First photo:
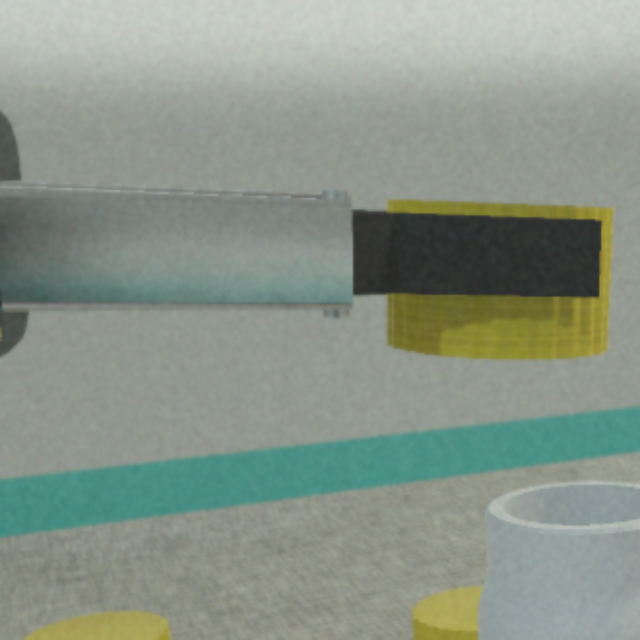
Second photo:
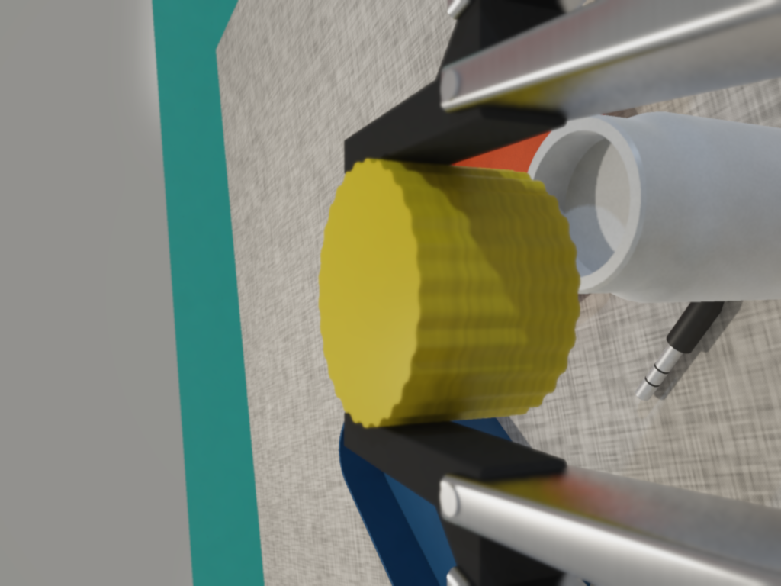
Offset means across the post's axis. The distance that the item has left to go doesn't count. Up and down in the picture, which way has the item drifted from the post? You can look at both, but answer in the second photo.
Down
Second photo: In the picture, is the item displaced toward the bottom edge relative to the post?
Yes
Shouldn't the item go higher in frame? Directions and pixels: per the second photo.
Yes
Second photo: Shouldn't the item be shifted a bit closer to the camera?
No
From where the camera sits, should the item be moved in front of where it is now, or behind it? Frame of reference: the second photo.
behind
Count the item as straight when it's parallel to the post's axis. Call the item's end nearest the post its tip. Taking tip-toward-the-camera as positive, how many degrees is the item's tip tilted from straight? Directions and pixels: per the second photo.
4 degrees
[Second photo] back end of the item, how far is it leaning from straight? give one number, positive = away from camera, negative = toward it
+4°
